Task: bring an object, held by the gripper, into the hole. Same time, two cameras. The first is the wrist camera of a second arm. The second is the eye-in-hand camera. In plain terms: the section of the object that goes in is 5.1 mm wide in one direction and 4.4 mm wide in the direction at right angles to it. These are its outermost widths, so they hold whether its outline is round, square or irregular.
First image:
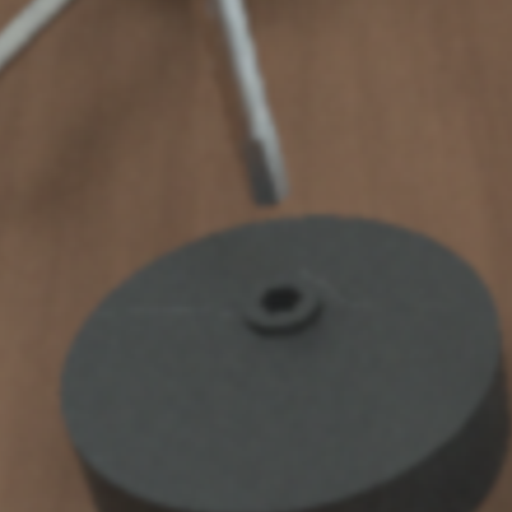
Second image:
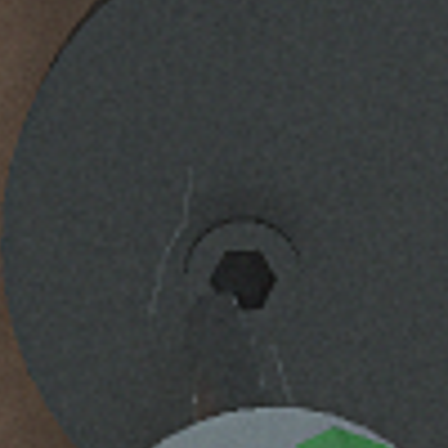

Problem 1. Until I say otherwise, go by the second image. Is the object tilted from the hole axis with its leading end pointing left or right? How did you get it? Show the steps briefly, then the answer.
Leading end at (215, 321)
20 mm back along its center line: (229, 393)
If it were straight, that would be at (215, 387)
The difference has a component of 13.8 px right
At about 14.27 px/mm, that's 13.8 / 14.27 = 1.0 mm
Its rear end leans asin(1.0 / 20) = 3° that way, so its leading end points left
Answer: left

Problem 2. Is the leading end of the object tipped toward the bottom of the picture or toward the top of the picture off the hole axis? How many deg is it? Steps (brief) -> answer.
Leading end at (215, 321)
20 mm back along its center line: (229, 393)
If it were straight, that would be at (215, 387)
The difference has a component of 6.7 px toward the bottom of the picture
At about 14.38 px/mm, that's 6.7 / 14.38 = 0.5 mm
Its rear end leans asin(0.5 / 20) = 1° that way, so its leading end points toward the top of the picture
Answer: 1 degree up

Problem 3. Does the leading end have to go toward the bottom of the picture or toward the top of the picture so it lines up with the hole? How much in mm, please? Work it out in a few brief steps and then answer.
Leading end at (215, 321), hole at (243, 280)
Gap along the axis ≈ 13.7 mm
Pushed straight in, it lands at (215, 283)
Its miss has a component of 2.6 px toward the bottom of the picture
Scale that way ≈ 12.24 px/mm
Offset = 2.6 / 12.24 = 0.2 mm
Answer: 0.2 mm up
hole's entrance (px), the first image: (280, 299)
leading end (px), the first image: (269, 196)
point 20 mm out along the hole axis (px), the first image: (251, 163)
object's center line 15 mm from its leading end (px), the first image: (241, 90)
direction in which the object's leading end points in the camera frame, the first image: [0.14, 0.78, 0.61]
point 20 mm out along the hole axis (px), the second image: (245, 337)
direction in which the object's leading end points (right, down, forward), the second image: [-0.11, 0.01, 0.99]
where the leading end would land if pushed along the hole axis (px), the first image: (289, 288)

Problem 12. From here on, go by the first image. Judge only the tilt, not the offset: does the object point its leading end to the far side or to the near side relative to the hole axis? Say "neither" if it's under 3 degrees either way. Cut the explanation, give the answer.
neither

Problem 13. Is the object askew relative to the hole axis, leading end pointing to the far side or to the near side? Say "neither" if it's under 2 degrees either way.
neither
